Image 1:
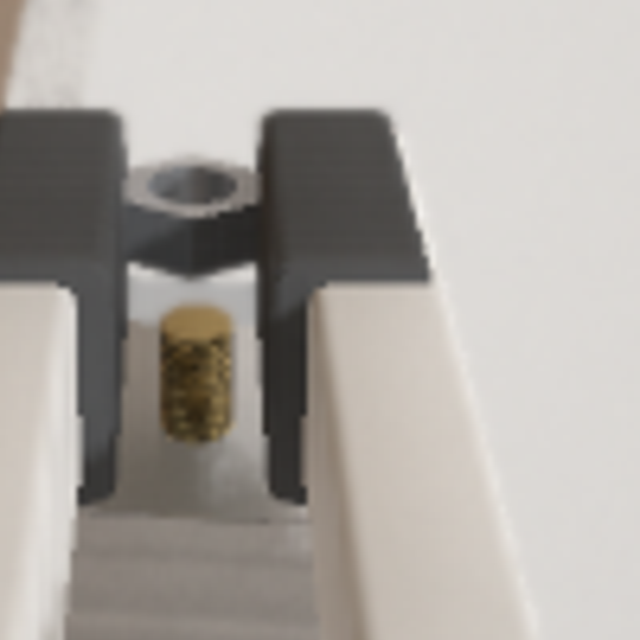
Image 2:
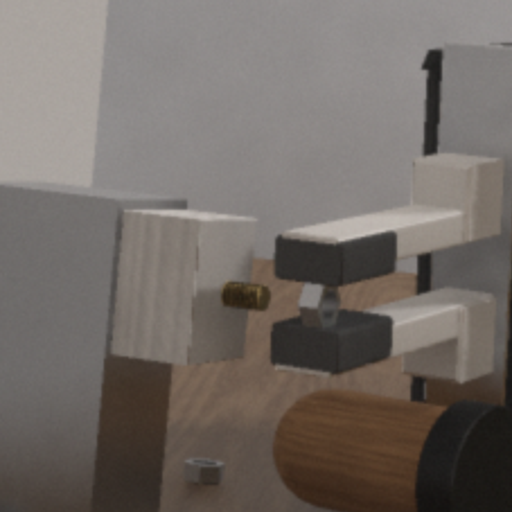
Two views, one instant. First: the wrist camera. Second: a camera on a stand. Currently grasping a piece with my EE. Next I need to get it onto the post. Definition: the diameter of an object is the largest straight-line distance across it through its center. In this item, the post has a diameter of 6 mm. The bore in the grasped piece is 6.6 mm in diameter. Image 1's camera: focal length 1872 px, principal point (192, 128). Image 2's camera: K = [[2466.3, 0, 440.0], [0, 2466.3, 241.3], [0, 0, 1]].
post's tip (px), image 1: (196, 321)
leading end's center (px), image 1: (191, 248)
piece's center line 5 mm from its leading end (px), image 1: (192, 186)
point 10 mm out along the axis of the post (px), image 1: (195, 208)
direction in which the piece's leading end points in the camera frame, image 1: [-0.01, 0.92, 0.39]
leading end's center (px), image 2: (309, 302)
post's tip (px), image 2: (264, 298)
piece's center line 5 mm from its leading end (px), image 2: (329, 305)
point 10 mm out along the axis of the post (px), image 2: (305, 304)
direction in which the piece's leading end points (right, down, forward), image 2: [-0.89, -0.10, 0.43]
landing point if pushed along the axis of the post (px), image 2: (273, 297)
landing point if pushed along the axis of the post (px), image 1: (192, 350)
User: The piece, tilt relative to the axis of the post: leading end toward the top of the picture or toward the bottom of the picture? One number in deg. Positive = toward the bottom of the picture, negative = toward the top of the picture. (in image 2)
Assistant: 0.4
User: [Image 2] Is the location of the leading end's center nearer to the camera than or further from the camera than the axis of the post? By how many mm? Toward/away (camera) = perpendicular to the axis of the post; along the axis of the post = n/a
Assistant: 4 mm further
